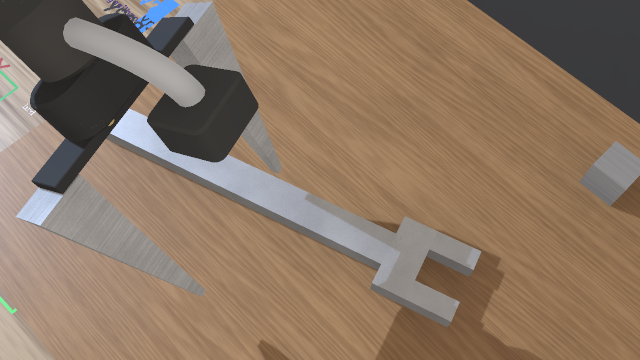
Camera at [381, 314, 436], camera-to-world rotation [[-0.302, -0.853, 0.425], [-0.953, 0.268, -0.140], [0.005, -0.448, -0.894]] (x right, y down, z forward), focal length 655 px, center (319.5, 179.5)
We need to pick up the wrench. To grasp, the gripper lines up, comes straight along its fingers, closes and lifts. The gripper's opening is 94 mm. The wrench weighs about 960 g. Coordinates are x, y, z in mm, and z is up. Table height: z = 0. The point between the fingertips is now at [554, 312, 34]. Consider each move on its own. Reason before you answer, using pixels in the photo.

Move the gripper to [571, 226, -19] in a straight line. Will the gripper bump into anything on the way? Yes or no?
Path of the gripper's tip: [241, 228] to [351, 204]
Height above the table: 34 mm to -19 mm
After 64 mm, a finger hits the table at [279, 267].
Answer: Yes

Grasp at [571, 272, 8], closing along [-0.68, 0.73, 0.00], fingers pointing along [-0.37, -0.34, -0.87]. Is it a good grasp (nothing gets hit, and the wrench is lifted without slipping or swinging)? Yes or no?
Open fingertips: [258, 259] and [325, 155]
Their height above the table: 8 mm
Way in: clear.
The fingers overlap it by 9 mm from their tips.
Width at the pads: 24 mm
Once gripped, the pads press on it head-on.
Weight: about 960 g
Center of mass: [288, 205]
The pads can hold that.
Answer: Yes

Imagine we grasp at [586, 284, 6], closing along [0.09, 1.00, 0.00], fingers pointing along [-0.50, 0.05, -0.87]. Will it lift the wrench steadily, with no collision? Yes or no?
Open fingertips: [207, 206] and [335, 181]
Their height above the table: 6 mm
Way in: clear.
The fingers overlap it by 12 mm from their tips.
They meet a corner or a slope.
That's too steep for friction to hold.
Answer: No

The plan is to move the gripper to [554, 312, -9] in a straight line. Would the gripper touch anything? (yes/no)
Path of the gripper's tip: [241, 228] to [247, 251]
Height above the table: 34 mm to -9 mm
After 19 mm, a finger hits the wrench at [275, 184].
Answer: yes

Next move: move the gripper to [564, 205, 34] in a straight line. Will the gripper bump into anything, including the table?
Path of the gripper's tip: [241, 228] to [387, 173]
Height above the table: 34 mm to 34 mm
Nothing is in the way.
Answer: No.

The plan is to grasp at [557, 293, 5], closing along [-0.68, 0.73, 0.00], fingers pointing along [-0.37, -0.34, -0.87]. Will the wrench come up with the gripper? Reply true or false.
Open fingertips: [233, 288] and [303, 181]
Their height above the table: 5 mm
Way in: clear.
The fingers overlap it by 13 mm from their tips.
Width at the pads: 25 mm
Once gripped, the pads press on it head-on.
Weight: about 960 g
Center of mass: [288, 205]
The pads can hold that.
Answer: true

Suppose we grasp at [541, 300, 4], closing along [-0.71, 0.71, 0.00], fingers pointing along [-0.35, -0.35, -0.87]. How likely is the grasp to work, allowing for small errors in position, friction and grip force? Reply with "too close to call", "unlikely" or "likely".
Open fingertips: [232, 315] and [299, 201]
Their height above the table: 4 mm
Way in: a finger hits the wrench at [288, 190].
Answer: unlikely

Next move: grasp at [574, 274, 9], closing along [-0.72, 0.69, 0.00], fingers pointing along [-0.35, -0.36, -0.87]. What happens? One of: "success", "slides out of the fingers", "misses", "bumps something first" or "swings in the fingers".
Open fingertips: [257, 258] and [318, 151]
Their height above the table: 9 mm
Way in: clear.
The fingers overlap it by 9 mm from their tips.
Width at the pads: 24 mm
Once gripped, the pads press on it head-on.
Weight: about 960 g
Center of mass: [288, 205]
The pads can hold that.
Answer: success
